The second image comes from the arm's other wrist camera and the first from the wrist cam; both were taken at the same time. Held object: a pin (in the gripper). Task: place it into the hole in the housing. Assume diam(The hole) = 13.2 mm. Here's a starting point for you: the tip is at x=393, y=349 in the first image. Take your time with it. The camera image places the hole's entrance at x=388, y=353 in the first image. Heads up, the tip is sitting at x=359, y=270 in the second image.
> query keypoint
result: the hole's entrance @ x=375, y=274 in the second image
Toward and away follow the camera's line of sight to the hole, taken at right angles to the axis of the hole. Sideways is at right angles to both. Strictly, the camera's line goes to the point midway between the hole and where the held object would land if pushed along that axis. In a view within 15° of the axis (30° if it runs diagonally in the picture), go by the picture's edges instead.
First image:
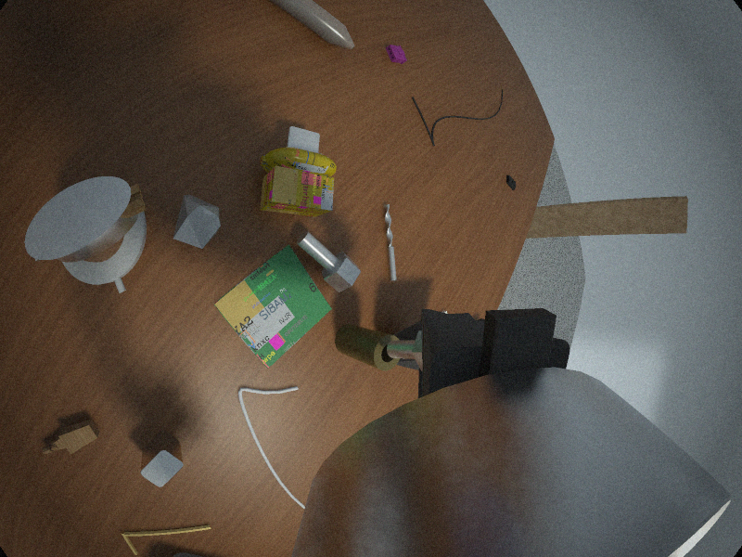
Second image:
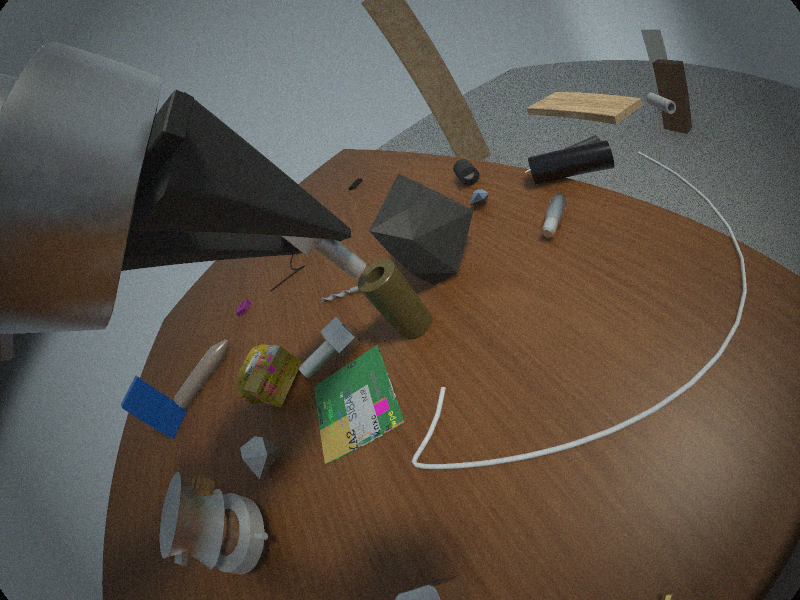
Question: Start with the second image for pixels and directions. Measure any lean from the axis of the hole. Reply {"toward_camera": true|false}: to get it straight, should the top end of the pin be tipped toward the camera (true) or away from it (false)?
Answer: {"toward_camera": true}
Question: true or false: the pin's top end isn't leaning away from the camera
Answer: false
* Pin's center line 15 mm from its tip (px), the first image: x=408, y=349
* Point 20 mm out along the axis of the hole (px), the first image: x=409, y=359
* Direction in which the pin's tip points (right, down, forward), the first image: [-0.56, 0.19, 0.81]
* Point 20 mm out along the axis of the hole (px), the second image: x=355, y=250
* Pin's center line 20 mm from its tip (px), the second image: x=333, y=249
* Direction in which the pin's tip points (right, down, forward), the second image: [0.68, 0.54, 0.50]
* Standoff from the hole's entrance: 8.2 mm
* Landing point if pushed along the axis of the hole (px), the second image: x=367, y=279
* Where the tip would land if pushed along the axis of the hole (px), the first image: x=385, y=346
